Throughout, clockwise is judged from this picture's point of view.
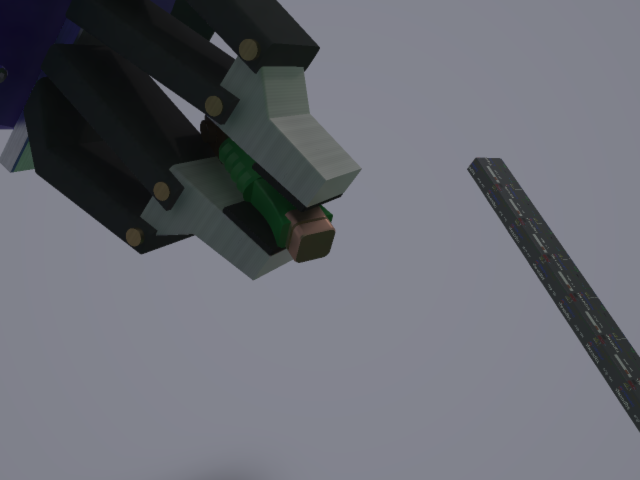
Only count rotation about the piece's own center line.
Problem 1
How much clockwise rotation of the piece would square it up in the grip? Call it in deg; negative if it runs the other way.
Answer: 26

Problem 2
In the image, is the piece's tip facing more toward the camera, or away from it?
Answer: Toward

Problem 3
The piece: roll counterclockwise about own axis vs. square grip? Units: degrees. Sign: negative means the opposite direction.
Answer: 26
